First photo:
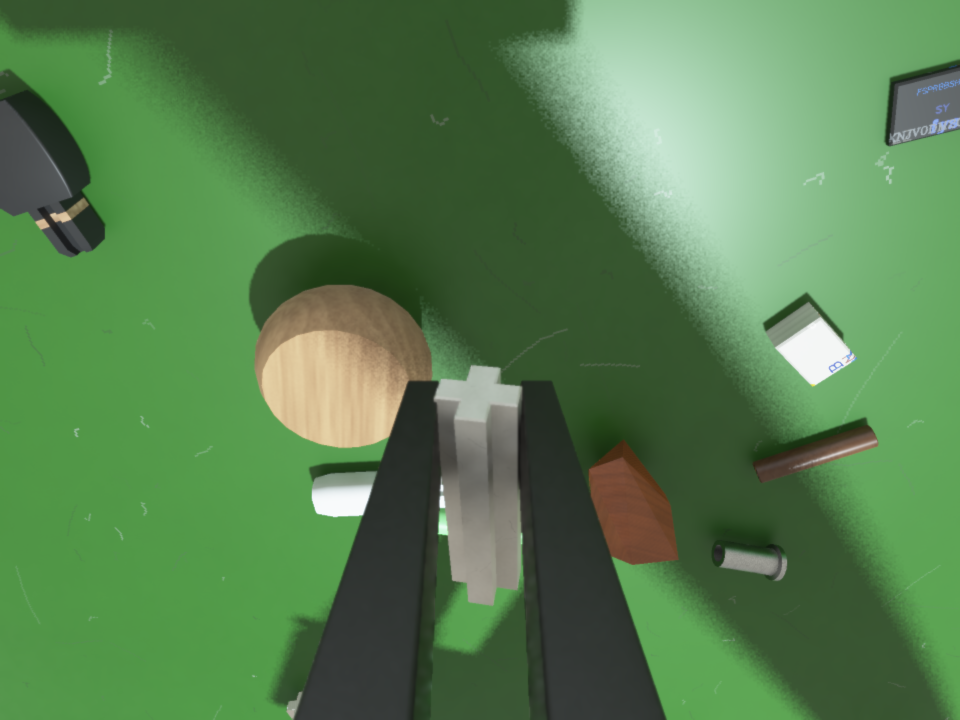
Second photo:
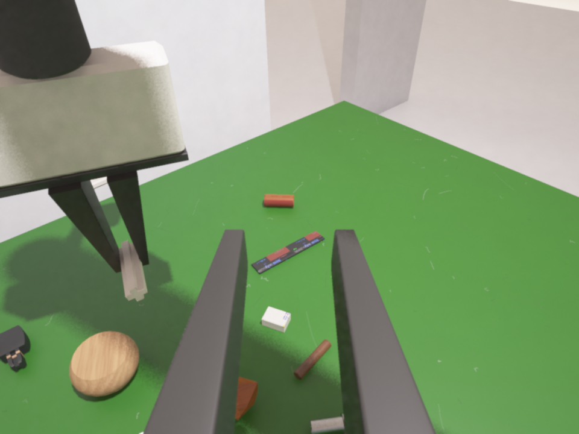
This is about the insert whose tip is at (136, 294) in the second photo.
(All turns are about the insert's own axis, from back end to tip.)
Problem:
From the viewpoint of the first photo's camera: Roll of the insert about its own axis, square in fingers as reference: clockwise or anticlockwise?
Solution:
clockwise
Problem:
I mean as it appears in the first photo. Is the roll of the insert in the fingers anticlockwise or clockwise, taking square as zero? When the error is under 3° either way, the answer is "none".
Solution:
clockwise
